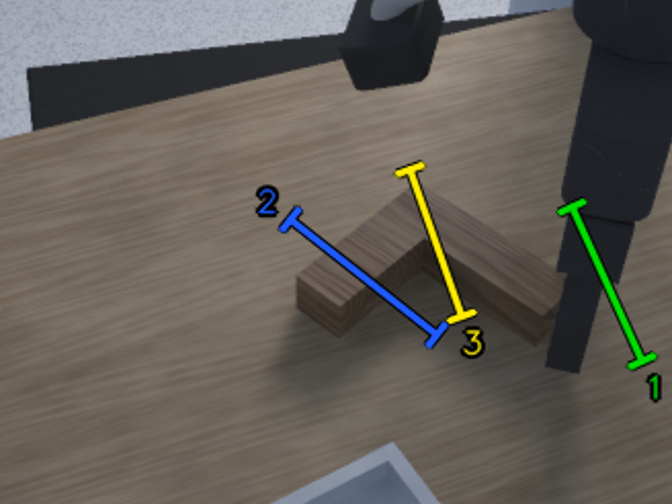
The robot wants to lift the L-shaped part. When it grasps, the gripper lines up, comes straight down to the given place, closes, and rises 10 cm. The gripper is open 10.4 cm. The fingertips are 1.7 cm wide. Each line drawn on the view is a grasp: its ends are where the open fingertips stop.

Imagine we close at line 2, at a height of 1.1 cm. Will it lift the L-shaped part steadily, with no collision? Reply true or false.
true
